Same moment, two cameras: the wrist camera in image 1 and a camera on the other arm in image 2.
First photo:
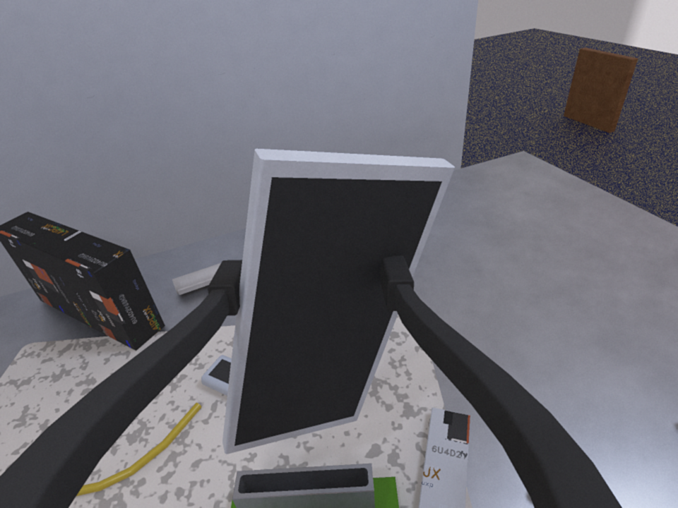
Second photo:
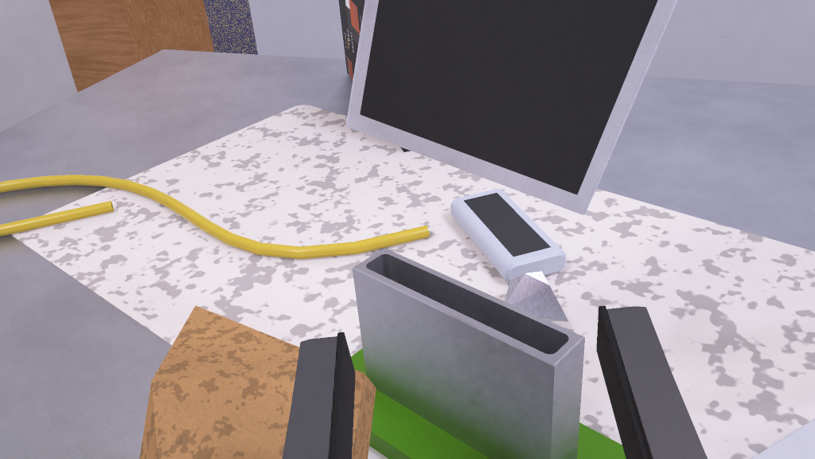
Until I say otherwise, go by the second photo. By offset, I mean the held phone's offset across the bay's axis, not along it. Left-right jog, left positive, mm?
3.2 mm
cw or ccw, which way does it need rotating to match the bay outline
cw
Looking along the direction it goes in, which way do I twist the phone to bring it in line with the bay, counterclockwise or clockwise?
Twist it 21.9° clockwise.
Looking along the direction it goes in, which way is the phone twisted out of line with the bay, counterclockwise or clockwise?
It's twisted 21.9° counterclockwise out of line.
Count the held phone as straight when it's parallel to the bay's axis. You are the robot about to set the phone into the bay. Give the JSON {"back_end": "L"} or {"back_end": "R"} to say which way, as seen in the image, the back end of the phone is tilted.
{"back_end": "R"}
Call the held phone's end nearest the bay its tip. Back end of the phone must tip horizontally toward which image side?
Left
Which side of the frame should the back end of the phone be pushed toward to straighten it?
Left
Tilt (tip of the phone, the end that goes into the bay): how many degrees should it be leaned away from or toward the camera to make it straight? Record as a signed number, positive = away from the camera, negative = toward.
-8.4°
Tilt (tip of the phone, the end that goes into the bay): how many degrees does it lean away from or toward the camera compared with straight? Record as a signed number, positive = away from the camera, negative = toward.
8.4°
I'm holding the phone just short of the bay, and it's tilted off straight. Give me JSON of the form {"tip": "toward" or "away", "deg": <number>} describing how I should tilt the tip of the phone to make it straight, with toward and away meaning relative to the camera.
{"tip": "toward", "deg": 8.4}
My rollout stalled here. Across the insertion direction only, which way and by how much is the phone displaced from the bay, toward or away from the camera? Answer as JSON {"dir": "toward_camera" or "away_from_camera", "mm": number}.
{"dir": "away_from_camera", "mm": 3.0}
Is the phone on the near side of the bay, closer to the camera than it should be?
No
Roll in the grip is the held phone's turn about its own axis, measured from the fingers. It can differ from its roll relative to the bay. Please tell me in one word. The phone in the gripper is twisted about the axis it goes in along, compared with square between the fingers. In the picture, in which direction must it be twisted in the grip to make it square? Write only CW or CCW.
CW
